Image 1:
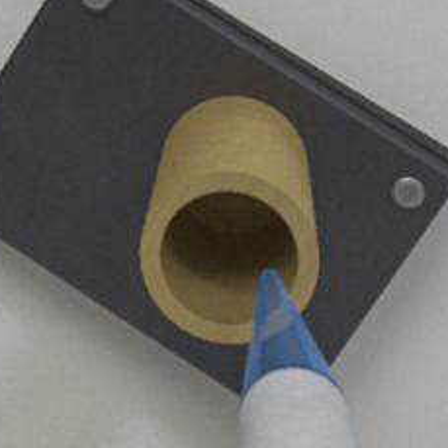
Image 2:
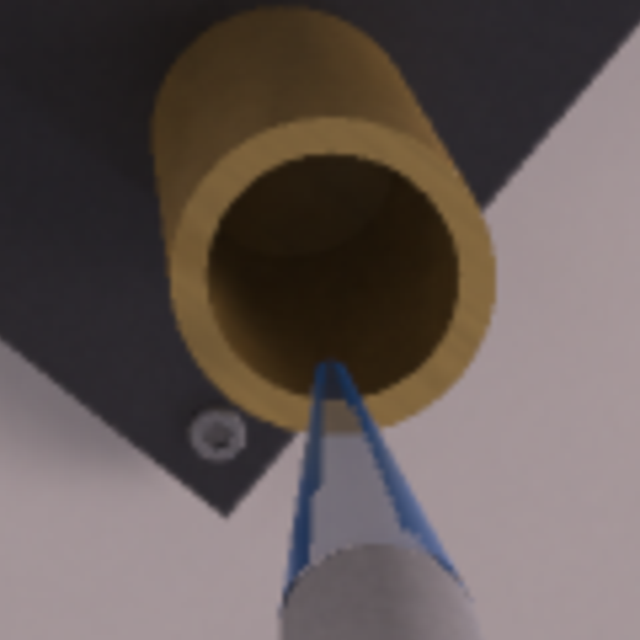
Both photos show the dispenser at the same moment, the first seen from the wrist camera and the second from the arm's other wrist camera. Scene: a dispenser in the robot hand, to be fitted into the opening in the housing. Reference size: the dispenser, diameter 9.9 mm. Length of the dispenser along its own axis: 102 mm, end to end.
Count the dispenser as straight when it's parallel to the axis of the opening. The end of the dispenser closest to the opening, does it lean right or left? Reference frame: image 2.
It leans right.

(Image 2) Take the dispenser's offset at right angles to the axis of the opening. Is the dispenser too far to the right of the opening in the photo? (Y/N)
N

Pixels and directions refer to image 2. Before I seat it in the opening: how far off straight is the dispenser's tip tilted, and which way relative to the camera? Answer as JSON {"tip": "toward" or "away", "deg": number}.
{"tip": "toward", "deg": 2.6}

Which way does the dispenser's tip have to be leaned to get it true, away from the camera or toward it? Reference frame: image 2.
Away

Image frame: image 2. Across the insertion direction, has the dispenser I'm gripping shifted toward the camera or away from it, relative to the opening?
It has shifted away from the camera.

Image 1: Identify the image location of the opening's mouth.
(228, 258)

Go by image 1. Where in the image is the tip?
(269, 276)

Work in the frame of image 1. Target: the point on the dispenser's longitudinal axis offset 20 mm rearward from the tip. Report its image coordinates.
(282, 353)

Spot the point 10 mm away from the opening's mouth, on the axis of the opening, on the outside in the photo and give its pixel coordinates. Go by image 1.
(226, 289)

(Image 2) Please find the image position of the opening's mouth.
(332, 277)

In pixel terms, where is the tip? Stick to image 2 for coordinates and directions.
(331, 375)

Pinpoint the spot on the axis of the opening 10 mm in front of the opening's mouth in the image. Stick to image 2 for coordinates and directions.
(349, 325)

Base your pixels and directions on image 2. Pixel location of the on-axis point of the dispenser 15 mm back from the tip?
(349, 477)

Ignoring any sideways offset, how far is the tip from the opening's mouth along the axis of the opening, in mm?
5.4 mm

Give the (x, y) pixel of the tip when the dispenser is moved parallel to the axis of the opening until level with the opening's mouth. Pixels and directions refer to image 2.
(322, 347)

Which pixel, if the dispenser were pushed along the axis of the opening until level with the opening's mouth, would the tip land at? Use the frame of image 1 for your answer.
(268, 260)
